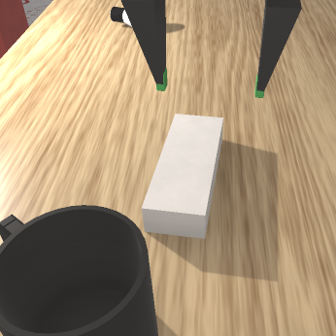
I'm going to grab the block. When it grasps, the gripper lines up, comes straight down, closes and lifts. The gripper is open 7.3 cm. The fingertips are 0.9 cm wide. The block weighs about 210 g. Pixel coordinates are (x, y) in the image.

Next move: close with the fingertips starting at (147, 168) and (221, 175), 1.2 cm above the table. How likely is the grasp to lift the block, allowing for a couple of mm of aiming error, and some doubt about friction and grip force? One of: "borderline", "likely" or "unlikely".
likely
